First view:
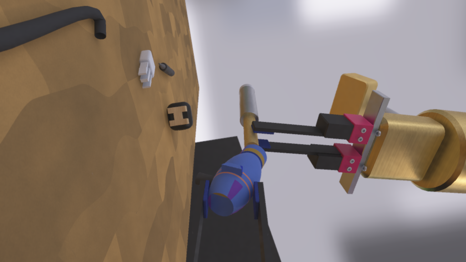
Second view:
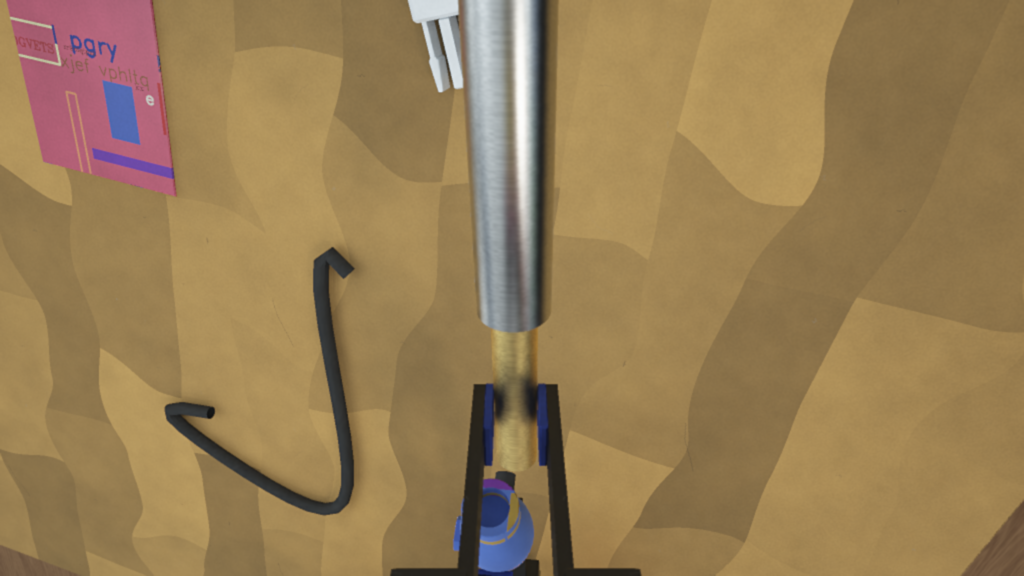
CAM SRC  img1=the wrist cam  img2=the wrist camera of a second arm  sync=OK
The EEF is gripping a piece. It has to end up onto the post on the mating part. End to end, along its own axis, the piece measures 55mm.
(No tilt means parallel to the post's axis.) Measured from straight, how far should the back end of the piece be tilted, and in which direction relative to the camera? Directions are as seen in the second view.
22°, toward the camera
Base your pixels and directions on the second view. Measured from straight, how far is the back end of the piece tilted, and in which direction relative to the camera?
22°, away from the camera
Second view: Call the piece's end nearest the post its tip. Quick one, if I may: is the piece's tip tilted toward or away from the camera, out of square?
Toward
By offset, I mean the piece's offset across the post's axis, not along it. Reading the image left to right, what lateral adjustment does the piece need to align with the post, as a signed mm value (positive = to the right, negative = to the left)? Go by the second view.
+8.2 mm
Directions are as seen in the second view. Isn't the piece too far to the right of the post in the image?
No
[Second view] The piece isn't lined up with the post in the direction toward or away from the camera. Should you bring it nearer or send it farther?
Nearer
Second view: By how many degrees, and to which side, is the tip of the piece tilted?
3° to the left
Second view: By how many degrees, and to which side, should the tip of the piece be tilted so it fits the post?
3° to the right
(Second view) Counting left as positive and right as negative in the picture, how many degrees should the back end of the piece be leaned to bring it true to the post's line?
3°
